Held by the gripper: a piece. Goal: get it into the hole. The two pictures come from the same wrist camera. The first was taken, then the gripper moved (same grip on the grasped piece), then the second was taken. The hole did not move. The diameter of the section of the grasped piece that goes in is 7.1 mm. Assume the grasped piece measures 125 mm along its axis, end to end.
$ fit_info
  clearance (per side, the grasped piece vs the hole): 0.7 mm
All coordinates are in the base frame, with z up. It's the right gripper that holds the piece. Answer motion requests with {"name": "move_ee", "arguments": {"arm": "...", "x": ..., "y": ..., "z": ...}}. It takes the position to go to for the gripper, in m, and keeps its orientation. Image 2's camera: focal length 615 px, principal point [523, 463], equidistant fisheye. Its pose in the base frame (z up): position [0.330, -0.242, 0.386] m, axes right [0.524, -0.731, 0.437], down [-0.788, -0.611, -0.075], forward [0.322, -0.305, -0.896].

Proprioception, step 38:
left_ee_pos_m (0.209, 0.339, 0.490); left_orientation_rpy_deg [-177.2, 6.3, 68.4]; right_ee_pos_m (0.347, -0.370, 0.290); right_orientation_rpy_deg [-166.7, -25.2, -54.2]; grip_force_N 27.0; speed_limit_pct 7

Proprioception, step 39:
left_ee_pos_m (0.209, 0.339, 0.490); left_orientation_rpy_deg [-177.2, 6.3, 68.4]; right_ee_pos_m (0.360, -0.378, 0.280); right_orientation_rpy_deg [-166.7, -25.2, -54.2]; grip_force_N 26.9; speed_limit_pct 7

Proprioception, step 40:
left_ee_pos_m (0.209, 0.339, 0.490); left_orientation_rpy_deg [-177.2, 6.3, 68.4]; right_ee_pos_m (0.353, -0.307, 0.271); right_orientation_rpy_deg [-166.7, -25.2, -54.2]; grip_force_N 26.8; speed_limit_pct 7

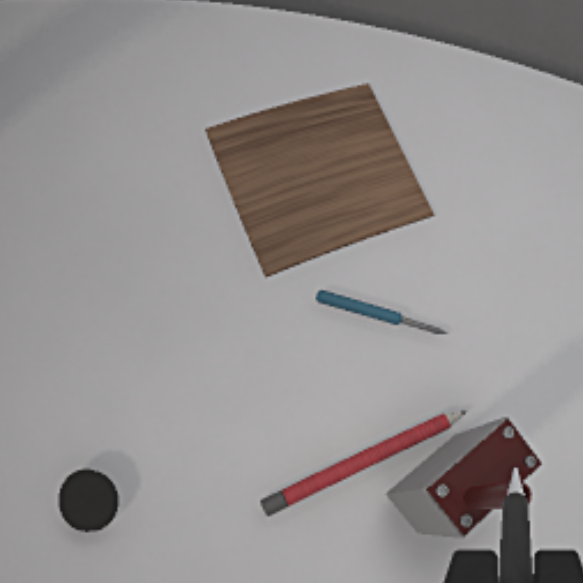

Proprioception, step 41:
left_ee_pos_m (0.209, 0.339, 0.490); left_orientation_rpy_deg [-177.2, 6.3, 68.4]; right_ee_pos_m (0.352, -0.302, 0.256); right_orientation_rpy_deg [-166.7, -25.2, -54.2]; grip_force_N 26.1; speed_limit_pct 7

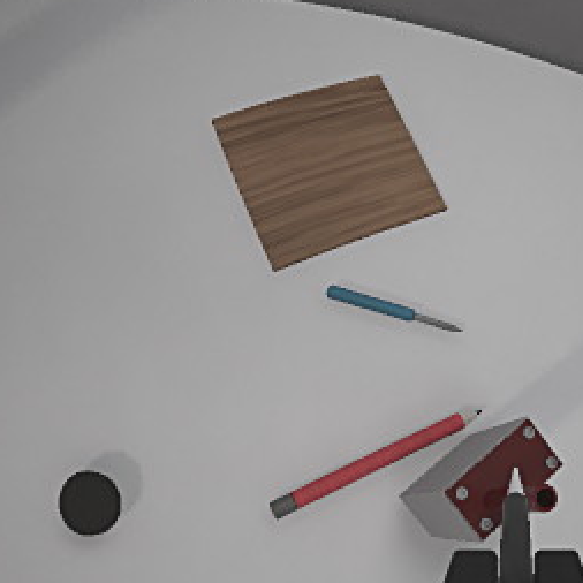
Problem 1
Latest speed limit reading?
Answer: 7%
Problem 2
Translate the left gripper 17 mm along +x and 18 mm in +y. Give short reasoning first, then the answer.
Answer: Now at (0.209, 0.339, 0.490)
Move by (0.017, 0.018, 0.000)
x: 0.209 + 0.017 = 0.226
y: 0.339 + 0.018 = 0.357
z: 0.490 + 0.000 = 0.490
So: {"name": "move_ee", "arguments": {"arm": "left", "x": 0.226, "y": 0.357, "z": 0.490}}
